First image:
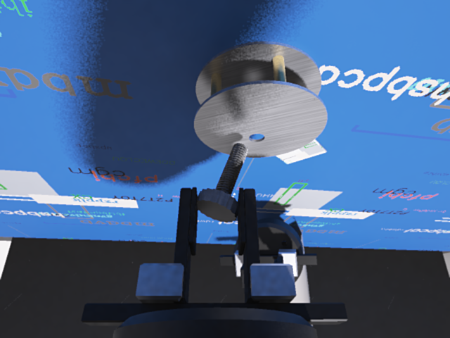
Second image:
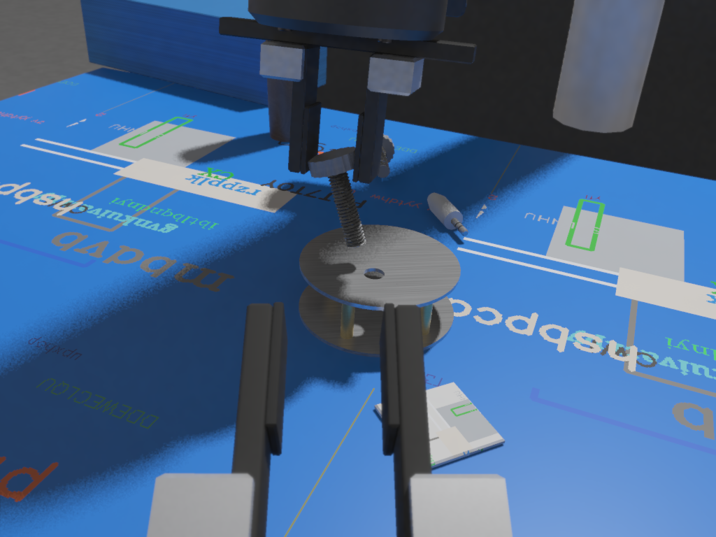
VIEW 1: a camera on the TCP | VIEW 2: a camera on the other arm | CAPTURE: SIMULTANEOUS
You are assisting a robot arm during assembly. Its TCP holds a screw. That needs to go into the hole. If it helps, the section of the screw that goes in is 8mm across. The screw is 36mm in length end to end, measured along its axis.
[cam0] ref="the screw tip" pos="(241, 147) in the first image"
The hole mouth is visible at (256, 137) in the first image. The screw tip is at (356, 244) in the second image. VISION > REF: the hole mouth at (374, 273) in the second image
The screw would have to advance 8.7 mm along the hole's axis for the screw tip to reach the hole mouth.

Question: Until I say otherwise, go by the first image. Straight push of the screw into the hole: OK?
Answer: No. Swing the screw's rear end 19° right and 9° farther from the camera, pivoting on its tip. Move the screw 8.0 mm right and 5.7 mm farther from the camera. Then guide it straight in.
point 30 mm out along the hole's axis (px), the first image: (259, 192)
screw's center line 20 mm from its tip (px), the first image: (227, 181)
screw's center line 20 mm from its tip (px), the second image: (343, 195)
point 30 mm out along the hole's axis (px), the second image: (379, 203)
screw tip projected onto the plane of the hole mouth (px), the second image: (355, 263)
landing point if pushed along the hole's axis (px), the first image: (240, 132)

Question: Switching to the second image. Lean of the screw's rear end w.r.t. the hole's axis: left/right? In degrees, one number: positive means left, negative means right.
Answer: 18

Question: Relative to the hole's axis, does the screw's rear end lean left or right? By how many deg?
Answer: 18° left
